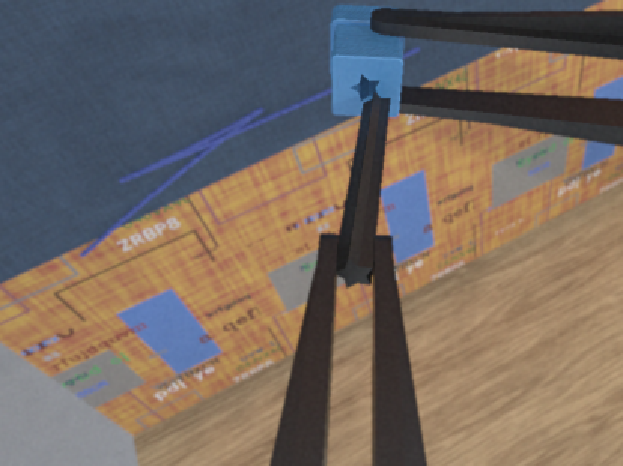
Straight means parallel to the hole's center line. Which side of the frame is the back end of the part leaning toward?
Left
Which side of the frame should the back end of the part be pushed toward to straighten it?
Right
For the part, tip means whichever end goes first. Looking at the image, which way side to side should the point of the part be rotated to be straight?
Left
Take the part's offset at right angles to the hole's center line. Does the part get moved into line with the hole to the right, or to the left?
left
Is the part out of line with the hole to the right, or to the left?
right
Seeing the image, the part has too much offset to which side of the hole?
The right
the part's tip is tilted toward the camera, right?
no
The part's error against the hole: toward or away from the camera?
Away
